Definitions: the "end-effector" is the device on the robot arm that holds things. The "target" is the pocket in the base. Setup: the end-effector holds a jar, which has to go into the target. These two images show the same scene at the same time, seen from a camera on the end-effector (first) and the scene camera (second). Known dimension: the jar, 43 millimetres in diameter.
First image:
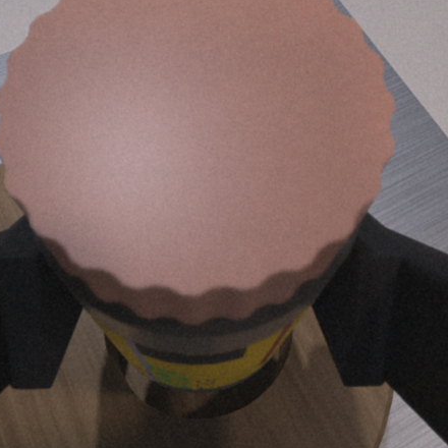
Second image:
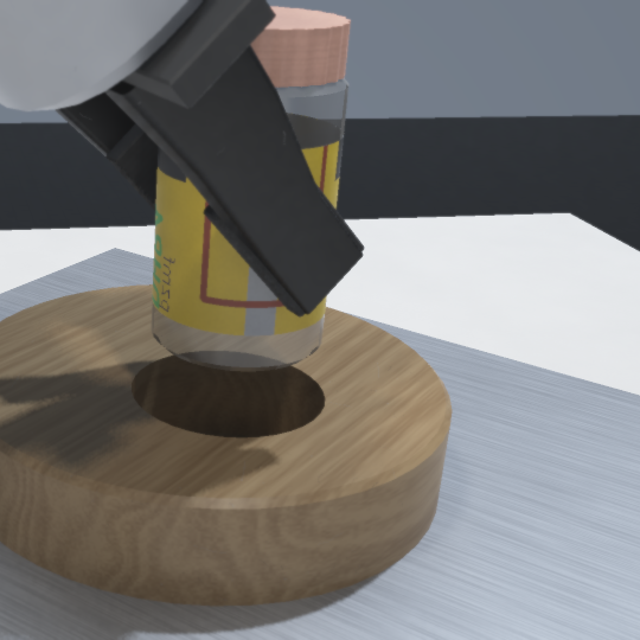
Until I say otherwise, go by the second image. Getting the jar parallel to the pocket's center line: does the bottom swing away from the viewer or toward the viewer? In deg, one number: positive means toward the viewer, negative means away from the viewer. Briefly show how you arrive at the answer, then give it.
If it were straight, the jar would be seen about 66° from end-on
It's seen about 67° from end-on
Its rear end leans 67 - 66 = 1° away from the viewer, so its bottom points toward the viewer
So: -1
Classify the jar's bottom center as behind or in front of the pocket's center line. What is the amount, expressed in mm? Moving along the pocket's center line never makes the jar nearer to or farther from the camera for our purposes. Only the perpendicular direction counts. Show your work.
The second image: bottom at x=235, y=338, pocket at x=227, y=390
The first image: bottom at x=198, y=300, pocket at x=198, y=318
Let g be the gap along the axis, d the offset away from the second image's camera, and s the offset to the right in the second image
s ≈ 1.0 mm
In the second image it looks 13.3 mm out along the axis: 0.9 g + 0.44 d = 13.3
In the first image it looks -0.1 mm across the axis (right is positive): -0.85 d + 0.53 s = -0.1
Solving: g = 14.4 mm, d = 0.7 mm
So: 0.7 mm behind
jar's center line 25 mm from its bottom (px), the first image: x=197, y=267
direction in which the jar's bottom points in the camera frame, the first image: [0.00, 0.37, 0.93]
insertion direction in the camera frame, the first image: [-0.01, 0.37, 0.93]
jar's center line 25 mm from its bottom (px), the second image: x=242, y=244
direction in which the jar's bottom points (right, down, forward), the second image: [-0.03, 0.92, 0.38]
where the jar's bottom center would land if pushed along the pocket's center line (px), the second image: x=231, y=389
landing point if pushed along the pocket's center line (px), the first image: x=198, y=314
